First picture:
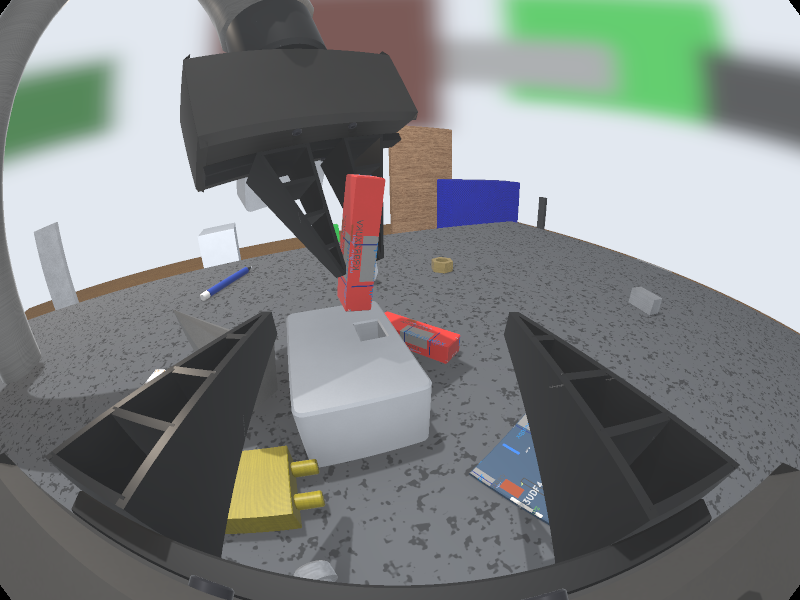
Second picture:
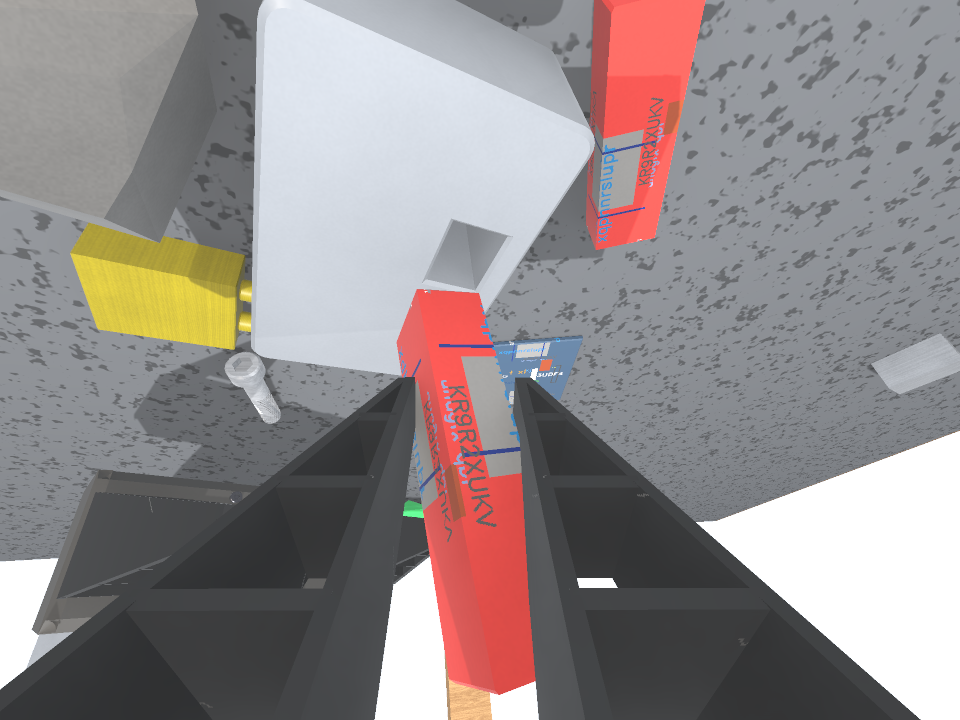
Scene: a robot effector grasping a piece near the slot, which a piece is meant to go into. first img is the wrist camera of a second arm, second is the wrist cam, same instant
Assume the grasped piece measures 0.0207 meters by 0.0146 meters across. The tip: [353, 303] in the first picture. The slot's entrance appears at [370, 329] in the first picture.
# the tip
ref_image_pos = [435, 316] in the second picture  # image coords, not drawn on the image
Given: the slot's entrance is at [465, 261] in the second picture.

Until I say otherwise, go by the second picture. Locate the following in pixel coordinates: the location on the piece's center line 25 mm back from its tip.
[455, 412]
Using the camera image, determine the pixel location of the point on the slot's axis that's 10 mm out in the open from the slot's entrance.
[469, 288]
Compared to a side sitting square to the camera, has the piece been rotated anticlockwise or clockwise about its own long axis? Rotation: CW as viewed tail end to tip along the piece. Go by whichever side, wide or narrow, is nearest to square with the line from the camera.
clockwise
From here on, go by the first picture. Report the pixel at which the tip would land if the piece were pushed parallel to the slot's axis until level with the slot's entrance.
[356, 333]
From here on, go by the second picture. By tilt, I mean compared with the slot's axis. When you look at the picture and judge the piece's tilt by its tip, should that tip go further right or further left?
The tip should go further right.
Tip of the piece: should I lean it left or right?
Right.
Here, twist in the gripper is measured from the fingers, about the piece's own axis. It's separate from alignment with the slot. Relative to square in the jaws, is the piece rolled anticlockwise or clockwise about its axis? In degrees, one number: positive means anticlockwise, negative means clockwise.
-21
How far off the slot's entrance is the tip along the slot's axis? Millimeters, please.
20.0 mm
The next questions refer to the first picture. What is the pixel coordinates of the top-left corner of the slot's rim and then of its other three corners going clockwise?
[354, 323], [377, 319], [387, 335], [362, 340]
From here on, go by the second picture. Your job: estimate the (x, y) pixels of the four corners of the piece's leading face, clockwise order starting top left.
[418, 288], [474, 292], [448, 338], [399, 337]
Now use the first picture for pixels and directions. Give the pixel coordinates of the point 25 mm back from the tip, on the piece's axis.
[356, 261]
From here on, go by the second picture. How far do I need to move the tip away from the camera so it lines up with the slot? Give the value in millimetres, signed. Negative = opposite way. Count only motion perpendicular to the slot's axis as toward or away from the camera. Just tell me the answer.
+2.2
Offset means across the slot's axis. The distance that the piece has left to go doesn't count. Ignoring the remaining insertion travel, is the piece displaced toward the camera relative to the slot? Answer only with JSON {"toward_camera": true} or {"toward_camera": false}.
{"toward_camera": true}
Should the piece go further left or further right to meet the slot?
right
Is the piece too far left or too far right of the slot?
left
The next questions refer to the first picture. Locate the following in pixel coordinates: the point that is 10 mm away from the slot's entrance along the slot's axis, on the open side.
[368, 314]
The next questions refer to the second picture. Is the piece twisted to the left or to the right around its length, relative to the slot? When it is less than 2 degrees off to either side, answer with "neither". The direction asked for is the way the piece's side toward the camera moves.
left
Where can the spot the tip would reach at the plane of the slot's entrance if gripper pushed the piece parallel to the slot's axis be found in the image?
[431, 258]
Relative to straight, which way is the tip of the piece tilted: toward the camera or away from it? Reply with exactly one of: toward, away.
toward
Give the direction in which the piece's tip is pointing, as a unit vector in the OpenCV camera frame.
[-0.22, -0.86, 0.46]
